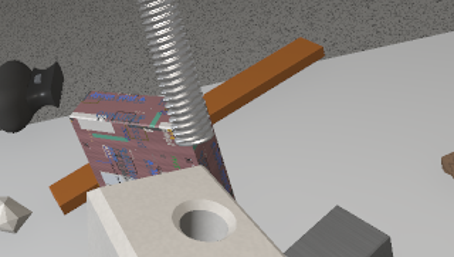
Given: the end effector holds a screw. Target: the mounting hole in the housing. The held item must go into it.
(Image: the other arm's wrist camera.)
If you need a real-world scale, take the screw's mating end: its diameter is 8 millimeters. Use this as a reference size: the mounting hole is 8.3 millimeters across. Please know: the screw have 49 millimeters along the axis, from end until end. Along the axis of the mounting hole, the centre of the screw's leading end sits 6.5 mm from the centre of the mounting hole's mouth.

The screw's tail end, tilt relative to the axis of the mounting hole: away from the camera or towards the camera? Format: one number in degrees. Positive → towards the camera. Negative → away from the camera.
-12.3
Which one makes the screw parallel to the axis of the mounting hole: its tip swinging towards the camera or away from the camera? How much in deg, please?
away, 12.3°
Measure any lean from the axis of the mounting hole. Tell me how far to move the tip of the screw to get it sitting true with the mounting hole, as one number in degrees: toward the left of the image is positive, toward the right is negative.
16.9°
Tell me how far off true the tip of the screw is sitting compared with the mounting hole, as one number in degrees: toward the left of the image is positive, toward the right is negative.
-16.9°
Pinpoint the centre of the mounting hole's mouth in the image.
(203,219)
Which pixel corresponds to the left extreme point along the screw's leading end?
(175,143)
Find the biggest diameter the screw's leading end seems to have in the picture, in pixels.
40 px
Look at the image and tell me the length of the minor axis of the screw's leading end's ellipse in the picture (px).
13 px
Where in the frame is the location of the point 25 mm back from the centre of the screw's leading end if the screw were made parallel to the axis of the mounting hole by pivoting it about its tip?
(198,17)
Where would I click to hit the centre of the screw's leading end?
(194,139)
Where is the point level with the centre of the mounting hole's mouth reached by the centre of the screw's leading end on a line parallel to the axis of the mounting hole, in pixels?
(193,168)
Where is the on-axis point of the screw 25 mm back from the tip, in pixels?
(160,15)
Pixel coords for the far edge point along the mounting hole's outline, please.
(204,204)
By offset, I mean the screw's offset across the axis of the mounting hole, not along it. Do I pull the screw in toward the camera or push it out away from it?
Pull it in toward the camera, 15.0 mm.
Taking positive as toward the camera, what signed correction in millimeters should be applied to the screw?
+15.0 mm
